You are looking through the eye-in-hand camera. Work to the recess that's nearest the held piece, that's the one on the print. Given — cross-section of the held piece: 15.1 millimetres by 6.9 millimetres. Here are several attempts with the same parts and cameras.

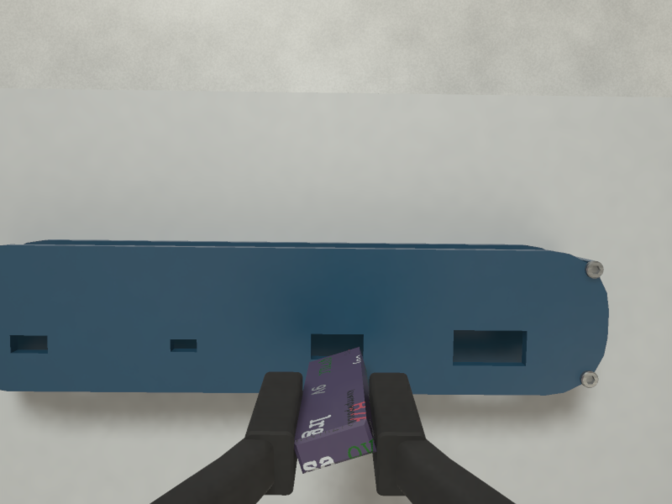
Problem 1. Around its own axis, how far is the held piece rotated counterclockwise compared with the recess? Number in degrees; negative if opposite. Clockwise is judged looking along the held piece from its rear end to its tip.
18.0

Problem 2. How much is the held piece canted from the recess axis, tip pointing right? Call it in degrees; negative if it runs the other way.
0.7

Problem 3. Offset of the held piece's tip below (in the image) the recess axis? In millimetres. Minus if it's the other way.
3

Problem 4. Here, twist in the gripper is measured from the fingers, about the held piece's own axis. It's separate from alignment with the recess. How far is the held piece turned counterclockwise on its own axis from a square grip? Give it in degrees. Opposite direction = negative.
18.0

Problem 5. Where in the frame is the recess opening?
(337, 346)

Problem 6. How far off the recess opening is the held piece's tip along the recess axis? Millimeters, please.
Can't tell exactly from nearly end-on: roughly 7 to 26 mm. A side view would settle it.

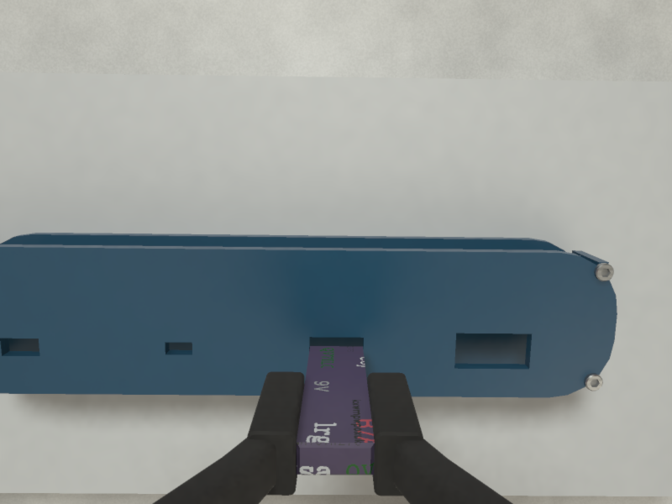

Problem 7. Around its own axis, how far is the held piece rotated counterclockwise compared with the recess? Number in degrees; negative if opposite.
0.0

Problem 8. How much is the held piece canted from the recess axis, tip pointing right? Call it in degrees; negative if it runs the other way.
0.0

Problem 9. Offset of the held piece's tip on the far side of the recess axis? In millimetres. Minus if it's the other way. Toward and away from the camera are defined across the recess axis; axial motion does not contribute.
0

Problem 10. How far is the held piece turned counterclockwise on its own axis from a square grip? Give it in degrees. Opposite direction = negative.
0.0

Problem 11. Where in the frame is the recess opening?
(336, 349)

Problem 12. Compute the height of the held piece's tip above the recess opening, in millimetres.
6 mm
